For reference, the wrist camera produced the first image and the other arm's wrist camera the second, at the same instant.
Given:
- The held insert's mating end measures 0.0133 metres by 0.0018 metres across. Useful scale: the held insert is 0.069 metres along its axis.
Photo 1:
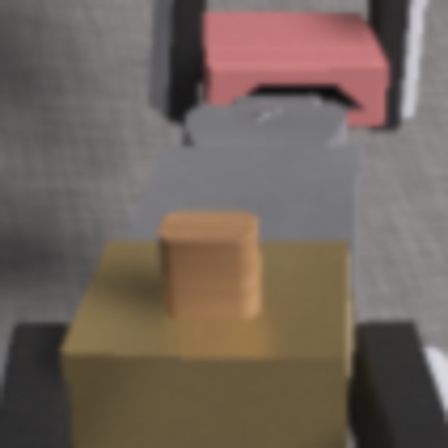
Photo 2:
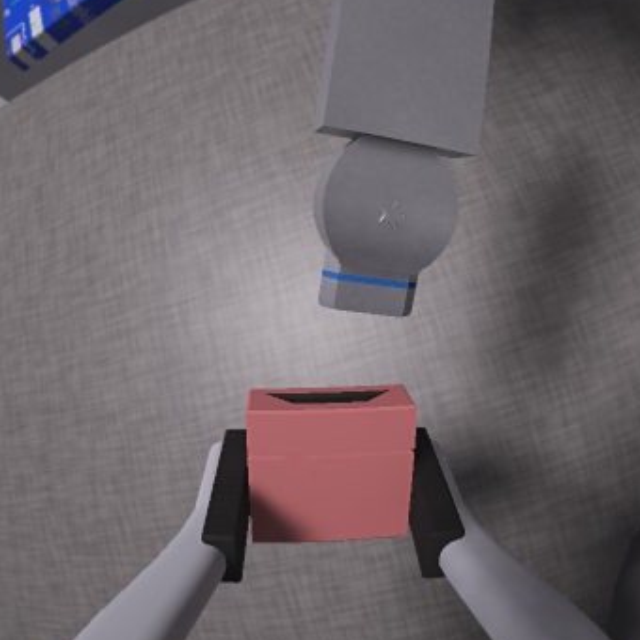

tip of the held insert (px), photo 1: (276, 102)
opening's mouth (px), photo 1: (297, 97)
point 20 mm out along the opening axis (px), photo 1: (314, 158)
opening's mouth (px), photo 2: (329, 397)
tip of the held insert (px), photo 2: (366, 312)
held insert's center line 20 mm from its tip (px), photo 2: (391, 163)
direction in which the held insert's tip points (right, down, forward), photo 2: [-0.15, 0.98, 0.09]
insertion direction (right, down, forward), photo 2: [0.01, 0.99, 0.10]
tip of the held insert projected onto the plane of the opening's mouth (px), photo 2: (364, 410)
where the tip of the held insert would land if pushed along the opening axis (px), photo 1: (266, 62)
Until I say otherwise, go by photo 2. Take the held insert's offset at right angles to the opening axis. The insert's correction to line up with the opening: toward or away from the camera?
Away
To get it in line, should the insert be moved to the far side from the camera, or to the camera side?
To the far side from the camera, 4.5 mm.
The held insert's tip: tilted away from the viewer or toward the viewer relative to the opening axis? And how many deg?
1 degree toward
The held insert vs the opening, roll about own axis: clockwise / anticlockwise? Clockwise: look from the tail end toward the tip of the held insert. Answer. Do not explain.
anticlockwise
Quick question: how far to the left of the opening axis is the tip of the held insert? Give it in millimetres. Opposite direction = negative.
-5.0
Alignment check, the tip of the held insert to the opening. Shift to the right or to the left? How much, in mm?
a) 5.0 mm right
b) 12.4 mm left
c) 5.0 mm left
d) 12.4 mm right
c
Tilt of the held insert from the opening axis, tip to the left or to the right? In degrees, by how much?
9 degrees left
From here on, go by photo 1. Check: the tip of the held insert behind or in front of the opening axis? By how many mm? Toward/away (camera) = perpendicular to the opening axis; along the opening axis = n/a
6.1 mm in front
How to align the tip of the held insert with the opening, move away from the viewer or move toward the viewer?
away
